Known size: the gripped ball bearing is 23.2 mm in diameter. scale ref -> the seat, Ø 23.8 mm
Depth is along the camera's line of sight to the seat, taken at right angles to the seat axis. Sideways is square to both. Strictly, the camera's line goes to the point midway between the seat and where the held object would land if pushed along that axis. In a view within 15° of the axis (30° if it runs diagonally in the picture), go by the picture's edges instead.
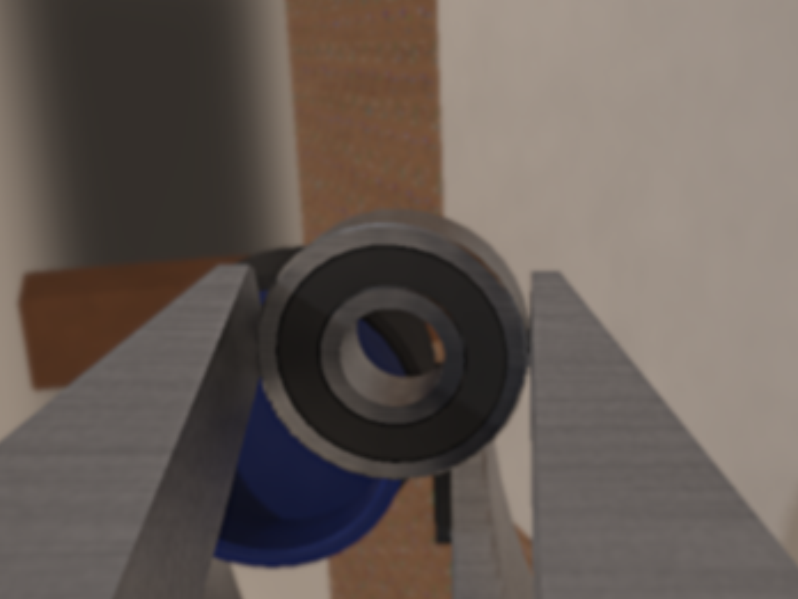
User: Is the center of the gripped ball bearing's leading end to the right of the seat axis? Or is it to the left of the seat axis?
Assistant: right
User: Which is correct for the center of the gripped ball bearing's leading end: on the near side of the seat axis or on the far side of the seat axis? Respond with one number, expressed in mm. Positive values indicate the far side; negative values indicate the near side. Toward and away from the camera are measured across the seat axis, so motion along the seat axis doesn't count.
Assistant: -18.0
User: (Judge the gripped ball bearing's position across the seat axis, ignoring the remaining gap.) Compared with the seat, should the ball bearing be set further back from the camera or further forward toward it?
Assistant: Further back
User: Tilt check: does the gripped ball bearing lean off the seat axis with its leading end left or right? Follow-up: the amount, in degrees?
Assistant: 2 degrees right
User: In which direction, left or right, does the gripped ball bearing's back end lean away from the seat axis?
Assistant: left
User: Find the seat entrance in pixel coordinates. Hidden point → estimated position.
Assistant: x=265, y=446
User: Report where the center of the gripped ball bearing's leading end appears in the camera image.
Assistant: x=404, y=333
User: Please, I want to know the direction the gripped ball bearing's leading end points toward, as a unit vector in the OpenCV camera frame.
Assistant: [-0.04, -0.32, 0.95]
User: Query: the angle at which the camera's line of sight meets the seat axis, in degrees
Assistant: 27
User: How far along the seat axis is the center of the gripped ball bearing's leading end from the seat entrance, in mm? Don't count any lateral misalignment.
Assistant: 3.4 mm
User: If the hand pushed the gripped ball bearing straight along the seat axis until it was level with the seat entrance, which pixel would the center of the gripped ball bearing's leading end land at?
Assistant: x=408, y=322
